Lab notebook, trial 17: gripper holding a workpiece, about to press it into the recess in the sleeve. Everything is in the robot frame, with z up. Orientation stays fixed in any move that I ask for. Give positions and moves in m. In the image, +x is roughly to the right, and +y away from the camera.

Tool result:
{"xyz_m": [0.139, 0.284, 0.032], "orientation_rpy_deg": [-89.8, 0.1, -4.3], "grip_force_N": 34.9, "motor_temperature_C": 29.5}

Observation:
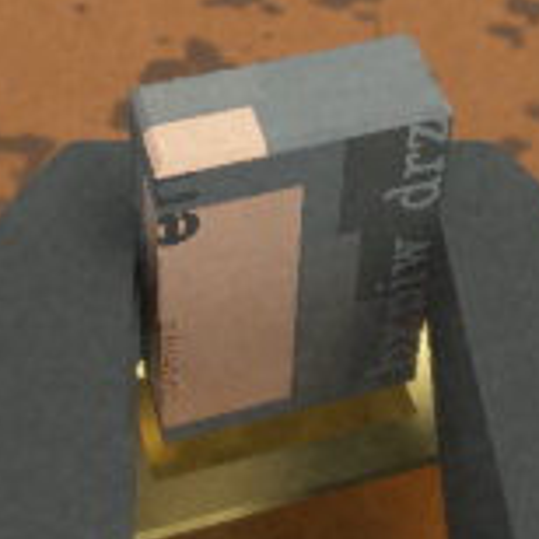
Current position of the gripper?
[0.139, 0.284, 0.032]
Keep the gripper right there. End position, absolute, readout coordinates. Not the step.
[0.139, 0.284, 0.032]
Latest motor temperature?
29.5 C
